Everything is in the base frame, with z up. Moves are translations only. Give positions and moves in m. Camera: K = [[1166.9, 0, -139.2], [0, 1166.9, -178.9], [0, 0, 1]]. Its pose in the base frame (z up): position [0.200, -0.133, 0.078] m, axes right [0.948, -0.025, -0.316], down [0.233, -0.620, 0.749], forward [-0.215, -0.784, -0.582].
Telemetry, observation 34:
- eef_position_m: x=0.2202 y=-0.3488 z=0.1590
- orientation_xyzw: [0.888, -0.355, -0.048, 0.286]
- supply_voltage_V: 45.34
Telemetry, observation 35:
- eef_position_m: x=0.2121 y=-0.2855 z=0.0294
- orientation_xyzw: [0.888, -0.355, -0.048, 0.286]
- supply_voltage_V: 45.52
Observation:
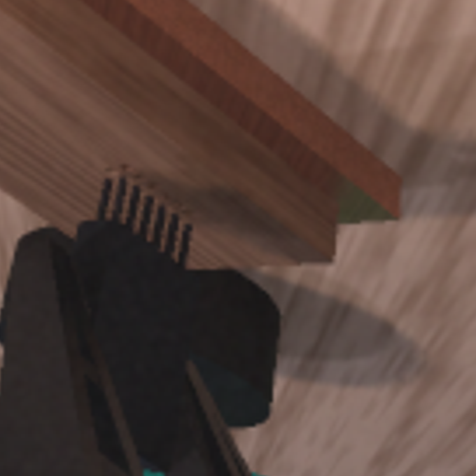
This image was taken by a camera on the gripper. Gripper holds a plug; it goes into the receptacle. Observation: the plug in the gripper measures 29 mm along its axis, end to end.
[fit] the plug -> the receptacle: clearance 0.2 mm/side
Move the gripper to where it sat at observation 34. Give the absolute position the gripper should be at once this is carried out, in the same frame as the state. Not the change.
x=0.2202 y=-0.3488 z=0.1590
